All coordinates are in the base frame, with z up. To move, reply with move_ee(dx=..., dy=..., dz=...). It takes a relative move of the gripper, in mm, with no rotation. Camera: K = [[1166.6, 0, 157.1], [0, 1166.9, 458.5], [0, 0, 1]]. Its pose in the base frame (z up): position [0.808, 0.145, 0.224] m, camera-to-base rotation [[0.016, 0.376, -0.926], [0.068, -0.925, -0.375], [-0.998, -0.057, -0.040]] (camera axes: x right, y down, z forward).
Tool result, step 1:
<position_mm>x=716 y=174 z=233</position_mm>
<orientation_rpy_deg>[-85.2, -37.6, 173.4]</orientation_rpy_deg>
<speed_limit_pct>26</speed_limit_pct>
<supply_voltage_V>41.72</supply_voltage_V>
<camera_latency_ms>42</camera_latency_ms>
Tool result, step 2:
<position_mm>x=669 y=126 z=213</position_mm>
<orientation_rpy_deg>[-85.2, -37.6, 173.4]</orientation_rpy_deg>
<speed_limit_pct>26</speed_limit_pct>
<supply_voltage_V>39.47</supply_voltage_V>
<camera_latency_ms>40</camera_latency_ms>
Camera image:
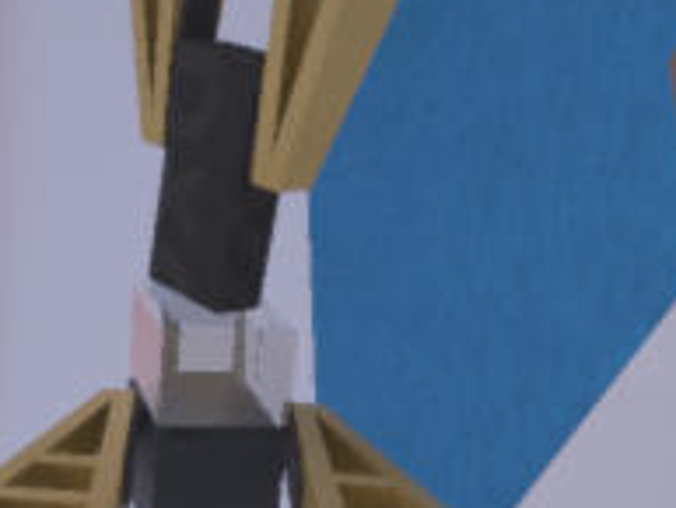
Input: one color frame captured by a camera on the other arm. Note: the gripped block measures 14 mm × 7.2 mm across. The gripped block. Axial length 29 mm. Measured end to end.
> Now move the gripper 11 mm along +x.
move_ee(dx=11, dy=0, dz=0)
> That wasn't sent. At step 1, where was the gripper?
x=716 y=174 z=233
